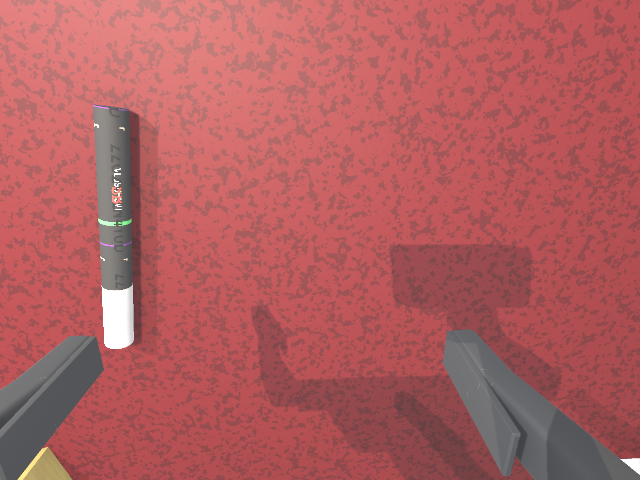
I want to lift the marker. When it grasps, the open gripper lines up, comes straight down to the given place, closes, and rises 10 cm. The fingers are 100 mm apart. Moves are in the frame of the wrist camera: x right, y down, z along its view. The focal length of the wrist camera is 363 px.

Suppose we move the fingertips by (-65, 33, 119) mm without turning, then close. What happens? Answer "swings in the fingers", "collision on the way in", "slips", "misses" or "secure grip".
collision on the way in

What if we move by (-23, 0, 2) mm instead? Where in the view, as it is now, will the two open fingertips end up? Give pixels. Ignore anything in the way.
(28, 350) and (366, 344)

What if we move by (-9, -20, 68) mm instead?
(169, 267) and (378, 265)
